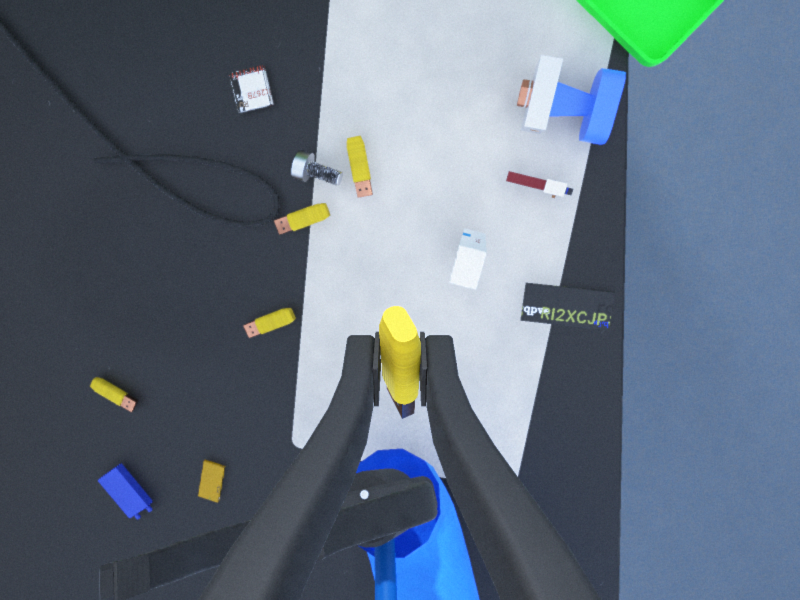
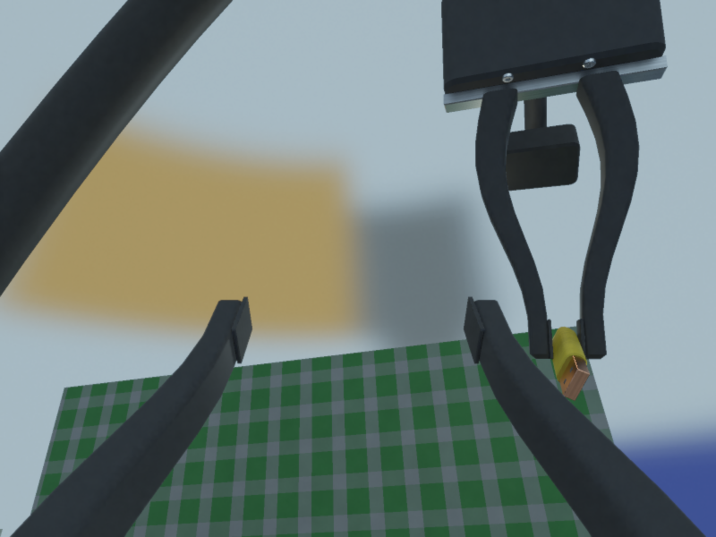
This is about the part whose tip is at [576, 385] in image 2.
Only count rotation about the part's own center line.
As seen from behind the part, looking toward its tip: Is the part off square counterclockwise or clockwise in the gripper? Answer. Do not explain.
counterclockwise
